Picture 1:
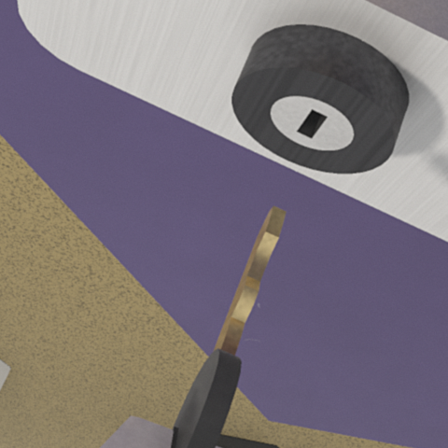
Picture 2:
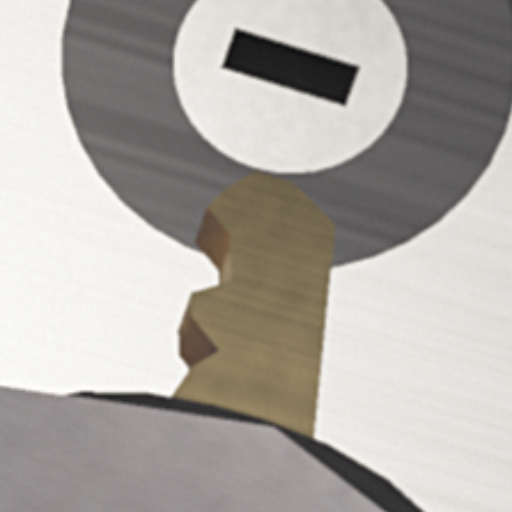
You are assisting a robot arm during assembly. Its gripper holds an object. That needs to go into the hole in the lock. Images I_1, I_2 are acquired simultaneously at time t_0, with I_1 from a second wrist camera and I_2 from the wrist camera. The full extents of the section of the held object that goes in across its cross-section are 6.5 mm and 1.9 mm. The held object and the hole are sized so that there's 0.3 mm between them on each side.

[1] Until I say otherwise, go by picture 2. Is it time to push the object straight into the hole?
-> Yes. It's lined up and straight, so push it straight in.
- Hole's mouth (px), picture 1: [311, 124]
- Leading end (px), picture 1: [277, 211]
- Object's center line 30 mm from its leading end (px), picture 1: [201, 413]
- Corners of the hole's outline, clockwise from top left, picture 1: [312, 108], [328, 116], [311, 138], [296, 131]
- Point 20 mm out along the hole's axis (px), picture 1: [267, 241]
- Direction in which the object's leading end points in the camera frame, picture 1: [0.31, -0.83, 0.47]
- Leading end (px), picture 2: [267, 194]
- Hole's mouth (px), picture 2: [290, 66]
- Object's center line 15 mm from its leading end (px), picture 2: [242, 350]
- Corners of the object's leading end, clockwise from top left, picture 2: [254, 170], [293, 182], [281, 217], [242, 205]
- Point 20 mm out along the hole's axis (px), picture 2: [263, 237]
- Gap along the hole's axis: 15 mm
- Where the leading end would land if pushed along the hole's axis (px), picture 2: [288, 68]
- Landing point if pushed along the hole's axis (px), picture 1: [311, 123]
